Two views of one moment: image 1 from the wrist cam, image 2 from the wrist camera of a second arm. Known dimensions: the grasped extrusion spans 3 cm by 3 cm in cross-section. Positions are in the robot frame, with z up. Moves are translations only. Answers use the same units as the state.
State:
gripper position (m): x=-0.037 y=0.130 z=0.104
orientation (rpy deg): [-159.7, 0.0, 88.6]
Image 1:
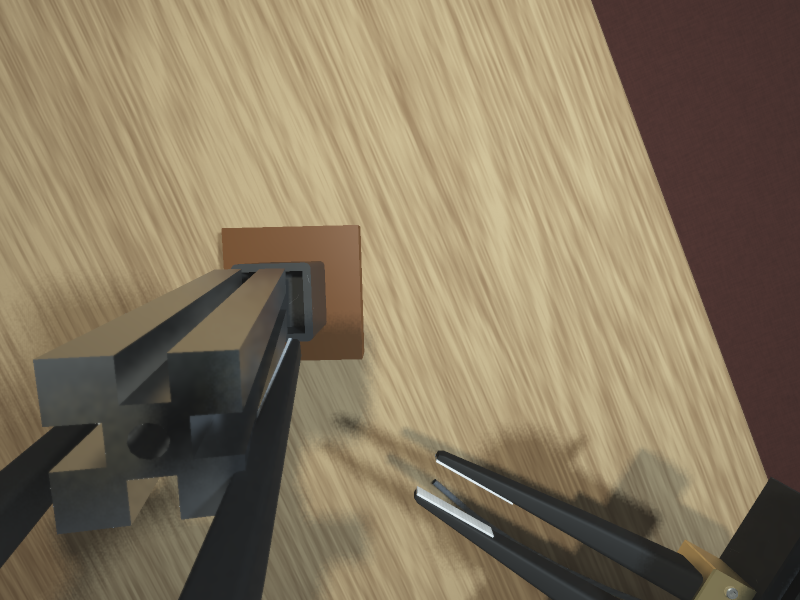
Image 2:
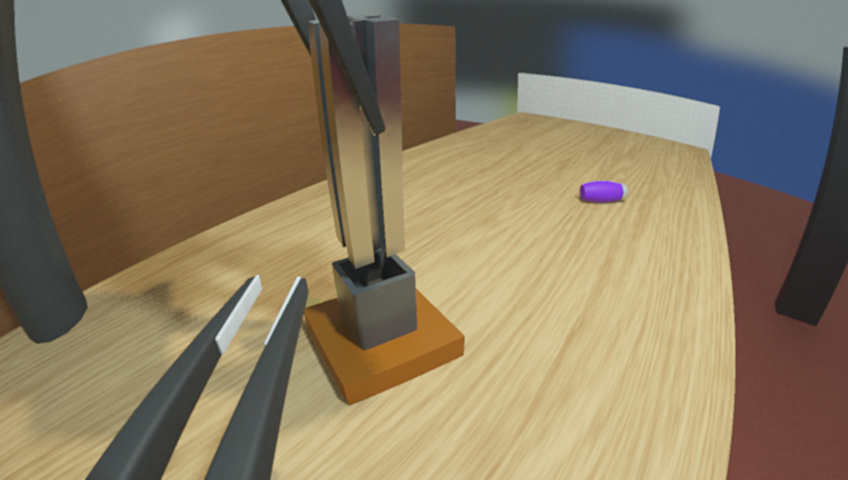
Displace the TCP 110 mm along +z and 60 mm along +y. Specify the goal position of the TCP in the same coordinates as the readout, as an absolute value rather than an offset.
x=-0.037 y=0.190 z=0.214
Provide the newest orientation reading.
[-159.7, 0.0, 88.6]
